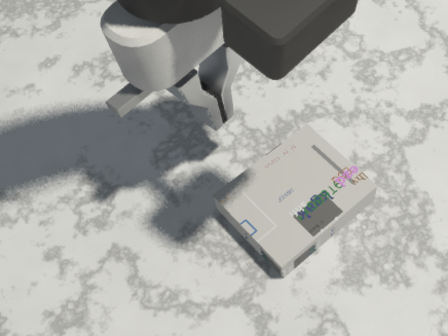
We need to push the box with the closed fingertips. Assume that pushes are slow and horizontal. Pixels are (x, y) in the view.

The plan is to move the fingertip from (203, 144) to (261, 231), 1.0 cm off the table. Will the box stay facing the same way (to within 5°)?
No.
